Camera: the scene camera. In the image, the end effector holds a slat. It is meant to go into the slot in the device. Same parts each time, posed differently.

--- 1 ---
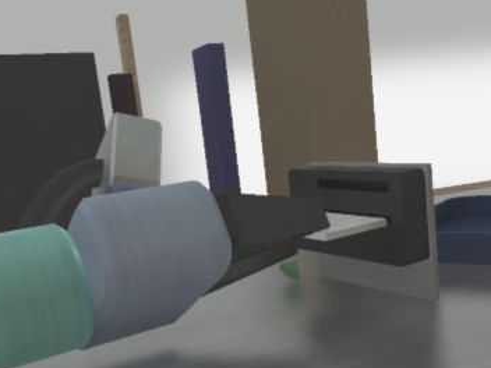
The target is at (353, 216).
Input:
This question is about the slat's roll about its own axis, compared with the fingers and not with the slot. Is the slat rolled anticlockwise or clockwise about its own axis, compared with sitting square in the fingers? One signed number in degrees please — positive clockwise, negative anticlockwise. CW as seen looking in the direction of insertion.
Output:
28

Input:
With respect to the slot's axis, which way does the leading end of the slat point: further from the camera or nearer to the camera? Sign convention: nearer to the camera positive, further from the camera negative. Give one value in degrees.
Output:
0

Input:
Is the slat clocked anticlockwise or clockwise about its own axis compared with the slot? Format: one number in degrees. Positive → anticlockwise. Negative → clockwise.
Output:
0

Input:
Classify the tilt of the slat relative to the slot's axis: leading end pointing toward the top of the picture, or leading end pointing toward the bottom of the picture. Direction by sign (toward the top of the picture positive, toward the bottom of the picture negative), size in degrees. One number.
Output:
0

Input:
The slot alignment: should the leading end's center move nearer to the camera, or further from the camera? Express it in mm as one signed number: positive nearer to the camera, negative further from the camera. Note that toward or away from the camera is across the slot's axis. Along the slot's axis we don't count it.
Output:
0.8
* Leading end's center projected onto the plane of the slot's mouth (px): (352, 217)

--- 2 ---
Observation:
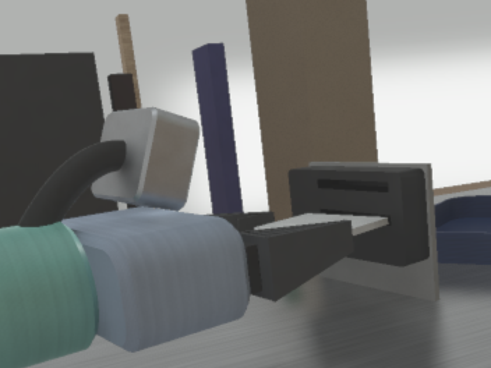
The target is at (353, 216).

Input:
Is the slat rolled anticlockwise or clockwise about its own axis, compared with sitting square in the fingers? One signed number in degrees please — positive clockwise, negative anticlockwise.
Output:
0

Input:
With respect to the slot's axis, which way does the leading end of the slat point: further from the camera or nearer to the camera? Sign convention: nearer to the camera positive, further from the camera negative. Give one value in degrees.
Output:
-9

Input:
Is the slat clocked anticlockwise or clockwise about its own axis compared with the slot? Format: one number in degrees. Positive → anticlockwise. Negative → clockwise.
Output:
0

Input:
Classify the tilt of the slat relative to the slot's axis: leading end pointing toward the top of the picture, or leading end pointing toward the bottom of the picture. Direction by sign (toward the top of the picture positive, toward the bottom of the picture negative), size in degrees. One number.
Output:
2

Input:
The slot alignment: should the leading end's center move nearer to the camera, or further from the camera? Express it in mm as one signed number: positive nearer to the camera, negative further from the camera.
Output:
0.1
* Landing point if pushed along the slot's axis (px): (353, 216)

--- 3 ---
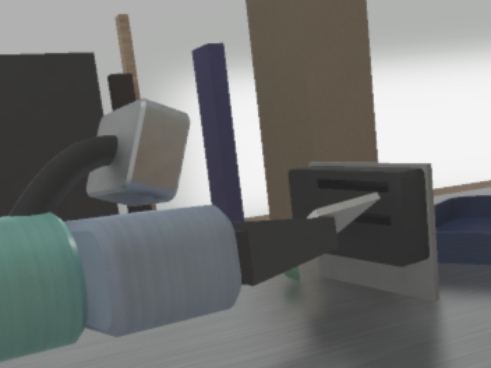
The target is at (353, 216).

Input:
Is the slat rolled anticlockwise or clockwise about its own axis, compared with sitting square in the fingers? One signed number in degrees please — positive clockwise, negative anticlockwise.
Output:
-24

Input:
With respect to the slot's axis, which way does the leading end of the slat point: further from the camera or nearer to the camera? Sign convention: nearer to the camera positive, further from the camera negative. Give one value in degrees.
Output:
-1

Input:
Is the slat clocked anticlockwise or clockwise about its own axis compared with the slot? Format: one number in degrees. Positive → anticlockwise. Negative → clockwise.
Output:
30

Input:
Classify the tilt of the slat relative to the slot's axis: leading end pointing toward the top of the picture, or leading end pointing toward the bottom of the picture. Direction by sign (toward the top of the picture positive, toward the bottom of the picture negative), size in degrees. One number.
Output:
3

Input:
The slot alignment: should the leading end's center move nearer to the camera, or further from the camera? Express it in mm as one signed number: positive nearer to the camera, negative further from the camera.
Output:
-5.7
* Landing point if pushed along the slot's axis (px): (359, 216)

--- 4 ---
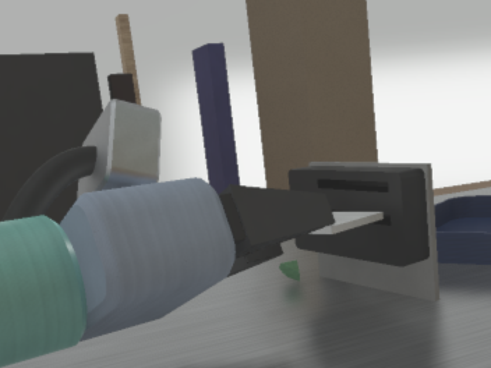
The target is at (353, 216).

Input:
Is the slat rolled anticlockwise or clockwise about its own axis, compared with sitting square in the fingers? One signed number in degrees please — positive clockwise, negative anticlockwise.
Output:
22

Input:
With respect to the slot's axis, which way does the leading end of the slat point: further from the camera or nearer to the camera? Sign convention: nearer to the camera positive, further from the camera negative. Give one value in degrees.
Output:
-10

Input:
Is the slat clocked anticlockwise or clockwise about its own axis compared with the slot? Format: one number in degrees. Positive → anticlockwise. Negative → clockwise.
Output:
2

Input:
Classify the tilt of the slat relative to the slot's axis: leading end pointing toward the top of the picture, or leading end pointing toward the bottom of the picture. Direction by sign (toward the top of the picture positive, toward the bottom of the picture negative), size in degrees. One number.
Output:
2

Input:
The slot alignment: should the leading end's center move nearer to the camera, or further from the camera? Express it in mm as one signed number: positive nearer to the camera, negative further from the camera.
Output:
-0.6
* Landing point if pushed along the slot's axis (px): (353, 212)

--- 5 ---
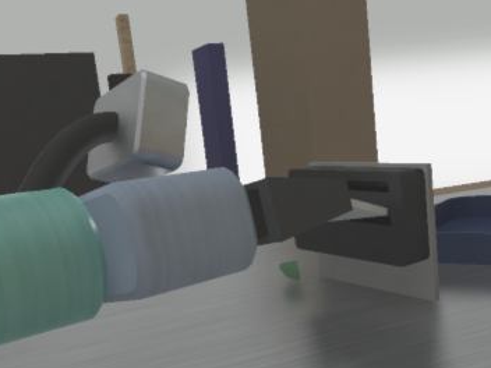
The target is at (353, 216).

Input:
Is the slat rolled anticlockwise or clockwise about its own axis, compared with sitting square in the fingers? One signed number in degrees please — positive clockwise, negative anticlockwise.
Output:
4

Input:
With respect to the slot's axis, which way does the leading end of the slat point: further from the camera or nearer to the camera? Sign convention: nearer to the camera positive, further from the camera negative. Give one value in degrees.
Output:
-3

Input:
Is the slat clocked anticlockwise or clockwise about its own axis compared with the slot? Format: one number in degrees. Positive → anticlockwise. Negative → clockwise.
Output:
8

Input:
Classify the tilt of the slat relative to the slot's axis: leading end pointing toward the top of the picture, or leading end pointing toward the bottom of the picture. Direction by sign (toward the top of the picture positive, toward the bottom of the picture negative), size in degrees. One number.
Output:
-20

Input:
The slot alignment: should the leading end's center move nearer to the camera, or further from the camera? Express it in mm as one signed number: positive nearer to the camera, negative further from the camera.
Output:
-3.9
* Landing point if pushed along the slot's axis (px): (357, 214)

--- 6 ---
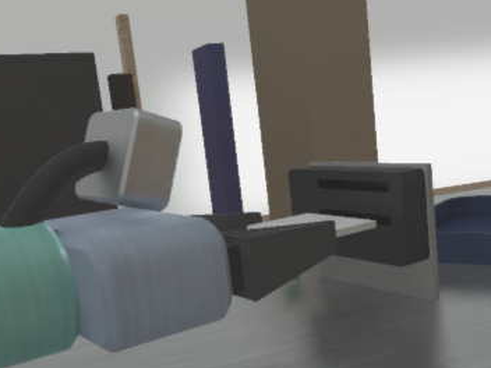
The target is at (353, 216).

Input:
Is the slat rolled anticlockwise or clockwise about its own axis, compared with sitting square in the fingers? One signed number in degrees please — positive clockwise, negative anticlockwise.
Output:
0

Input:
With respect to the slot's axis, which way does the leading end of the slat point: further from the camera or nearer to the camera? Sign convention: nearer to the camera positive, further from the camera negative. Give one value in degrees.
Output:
0

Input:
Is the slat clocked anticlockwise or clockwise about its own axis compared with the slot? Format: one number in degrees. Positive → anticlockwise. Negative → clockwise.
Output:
0

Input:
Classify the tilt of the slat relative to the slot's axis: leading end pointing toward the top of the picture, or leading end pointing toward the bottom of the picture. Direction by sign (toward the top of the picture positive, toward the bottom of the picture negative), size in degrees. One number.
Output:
0

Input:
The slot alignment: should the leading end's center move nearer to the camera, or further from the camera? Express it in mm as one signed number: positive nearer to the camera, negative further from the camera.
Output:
0.0
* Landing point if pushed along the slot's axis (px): (353, 216)

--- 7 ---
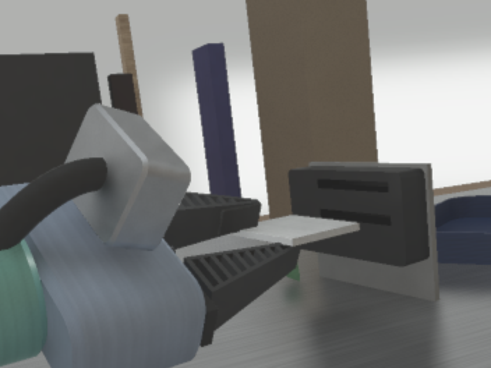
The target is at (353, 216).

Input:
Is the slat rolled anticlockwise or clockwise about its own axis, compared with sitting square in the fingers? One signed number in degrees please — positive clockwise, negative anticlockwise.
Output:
-29

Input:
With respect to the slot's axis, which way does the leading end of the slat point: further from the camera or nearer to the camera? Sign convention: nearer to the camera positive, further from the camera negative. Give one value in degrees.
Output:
0

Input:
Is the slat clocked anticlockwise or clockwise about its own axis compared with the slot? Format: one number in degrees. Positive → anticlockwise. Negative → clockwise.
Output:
0

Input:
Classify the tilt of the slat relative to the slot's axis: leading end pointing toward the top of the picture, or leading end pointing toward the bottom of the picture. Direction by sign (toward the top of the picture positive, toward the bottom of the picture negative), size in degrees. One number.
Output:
0

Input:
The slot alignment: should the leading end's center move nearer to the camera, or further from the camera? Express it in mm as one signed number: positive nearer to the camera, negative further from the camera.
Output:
-0.3
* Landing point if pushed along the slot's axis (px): (353, 215)

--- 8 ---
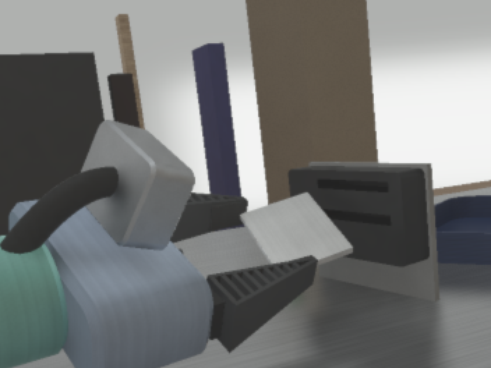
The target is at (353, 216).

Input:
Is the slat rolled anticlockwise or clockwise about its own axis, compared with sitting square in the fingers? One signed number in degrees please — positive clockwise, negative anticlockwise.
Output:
-2

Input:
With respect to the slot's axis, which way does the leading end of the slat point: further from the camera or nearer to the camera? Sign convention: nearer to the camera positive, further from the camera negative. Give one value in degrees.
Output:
20

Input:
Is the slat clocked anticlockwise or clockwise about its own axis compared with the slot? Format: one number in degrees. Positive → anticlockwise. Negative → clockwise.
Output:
-25

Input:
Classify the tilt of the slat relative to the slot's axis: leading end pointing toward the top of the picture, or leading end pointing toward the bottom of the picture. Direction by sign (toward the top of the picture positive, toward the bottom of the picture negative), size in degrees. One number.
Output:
6

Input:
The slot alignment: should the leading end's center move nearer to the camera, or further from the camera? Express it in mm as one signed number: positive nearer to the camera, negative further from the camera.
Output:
8.2
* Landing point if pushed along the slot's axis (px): (344, 217)
